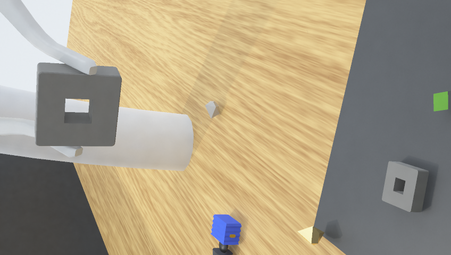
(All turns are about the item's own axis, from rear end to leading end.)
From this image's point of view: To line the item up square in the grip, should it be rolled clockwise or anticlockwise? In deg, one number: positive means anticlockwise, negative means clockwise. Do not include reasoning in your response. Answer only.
-4.8

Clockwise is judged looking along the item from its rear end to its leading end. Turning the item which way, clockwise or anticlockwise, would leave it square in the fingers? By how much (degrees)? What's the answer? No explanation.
4.8 degrees anticlockwise

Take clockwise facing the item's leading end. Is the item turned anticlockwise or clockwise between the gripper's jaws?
Anticlockwise

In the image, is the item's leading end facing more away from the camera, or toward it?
Toward

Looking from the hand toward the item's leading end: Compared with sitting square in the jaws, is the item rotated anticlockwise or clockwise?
Clockwise
